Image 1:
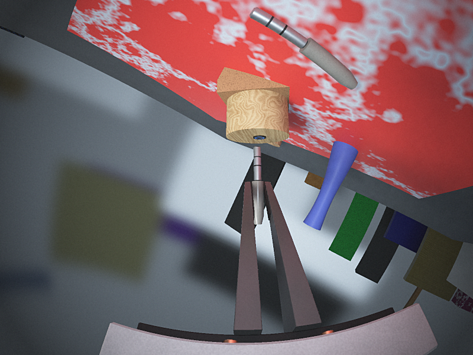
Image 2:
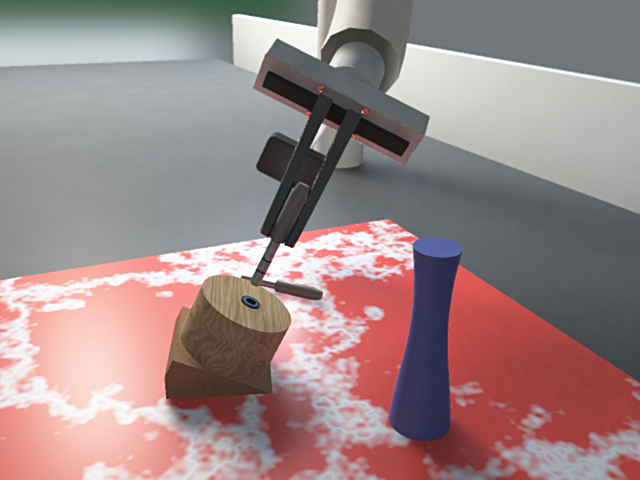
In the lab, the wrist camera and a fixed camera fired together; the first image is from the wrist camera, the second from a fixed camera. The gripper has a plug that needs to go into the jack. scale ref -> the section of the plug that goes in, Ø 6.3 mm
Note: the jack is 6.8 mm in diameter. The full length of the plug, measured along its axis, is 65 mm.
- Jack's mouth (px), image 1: (259, 138)
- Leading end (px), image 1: (257, 146)
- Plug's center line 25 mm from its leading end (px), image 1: (257, 175)
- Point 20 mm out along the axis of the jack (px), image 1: (259, 160)
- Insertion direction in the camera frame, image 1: [0.00, -1.00, 0.04]
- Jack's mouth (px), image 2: (251, 301)
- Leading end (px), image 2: (254, 284)
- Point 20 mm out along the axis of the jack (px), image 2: (265, 272)
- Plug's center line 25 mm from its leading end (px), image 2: (272, 247)
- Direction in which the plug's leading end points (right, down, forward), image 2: [-0.45, 0.87, 0.19]
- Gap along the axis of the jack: 9 mm
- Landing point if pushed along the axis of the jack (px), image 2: (248, 296)
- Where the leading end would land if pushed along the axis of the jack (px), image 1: (256, 137)
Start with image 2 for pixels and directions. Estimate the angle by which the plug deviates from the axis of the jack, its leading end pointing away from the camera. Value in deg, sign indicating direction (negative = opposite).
-6
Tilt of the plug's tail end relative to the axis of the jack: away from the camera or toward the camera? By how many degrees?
6° away
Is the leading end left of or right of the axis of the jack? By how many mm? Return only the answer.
3 mm left
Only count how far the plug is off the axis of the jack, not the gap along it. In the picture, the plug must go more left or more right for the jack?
More right
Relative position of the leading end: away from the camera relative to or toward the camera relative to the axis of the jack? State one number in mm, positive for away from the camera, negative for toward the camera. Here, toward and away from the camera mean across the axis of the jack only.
+4
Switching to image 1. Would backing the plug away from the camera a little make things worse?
No
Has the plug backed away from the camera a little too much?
No
